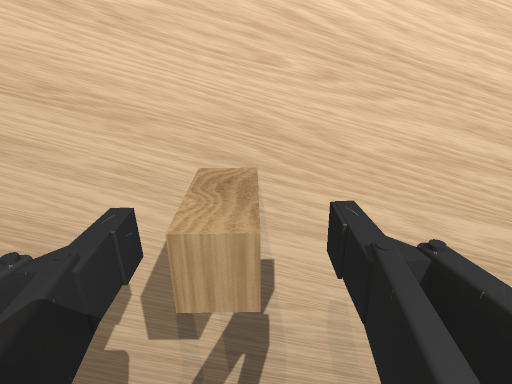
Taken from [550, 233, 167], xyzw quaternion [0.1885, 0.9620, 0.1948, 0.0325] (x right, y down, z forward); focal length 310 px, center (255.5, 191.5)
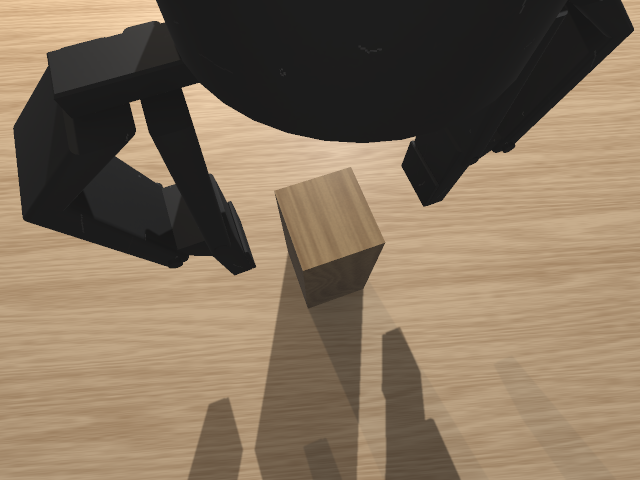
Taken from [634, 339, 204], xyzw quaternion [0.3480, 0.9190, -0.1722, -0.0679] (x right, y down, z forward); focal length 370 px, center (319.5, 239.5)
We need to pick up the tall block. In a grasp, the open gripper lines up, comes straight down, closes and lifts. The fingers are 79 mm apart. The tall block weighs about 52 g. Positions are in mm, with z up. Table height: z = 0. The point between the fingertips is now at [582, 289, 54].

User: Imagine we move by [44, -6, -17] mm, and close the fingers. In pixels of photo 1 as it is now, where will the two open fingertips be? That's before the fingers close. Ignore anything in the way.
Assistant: [63, 234] and [228, 229]

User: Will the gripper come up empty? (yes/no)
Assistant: yes

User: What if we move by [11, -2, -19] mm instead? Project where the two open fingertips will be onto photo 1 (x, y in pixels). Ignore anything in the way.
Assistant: [129, 217] and [295, 212]

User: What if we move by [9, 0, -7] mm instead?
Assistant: [126, 231] and [304, 225]
